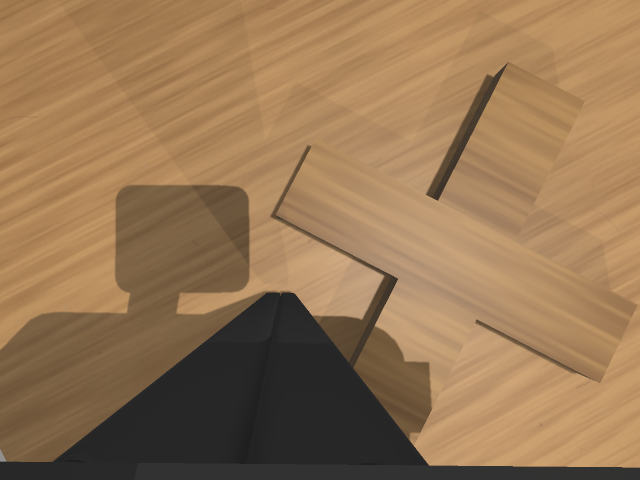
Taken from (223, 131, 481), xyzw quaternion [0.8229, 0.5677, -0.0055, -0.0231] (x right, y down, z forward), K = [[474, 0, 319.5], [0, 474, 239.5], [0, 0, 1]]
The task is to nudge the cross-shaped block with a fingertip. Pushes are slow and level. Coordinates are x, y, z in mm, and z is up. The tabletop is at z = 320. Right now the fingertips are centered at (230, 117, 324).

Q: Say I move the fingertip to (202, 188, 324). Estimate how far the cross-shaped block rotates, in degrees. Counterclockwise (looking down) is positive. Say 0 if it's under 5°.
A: -44

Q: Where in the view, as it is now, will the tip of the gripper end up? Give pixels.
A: (449, 141)
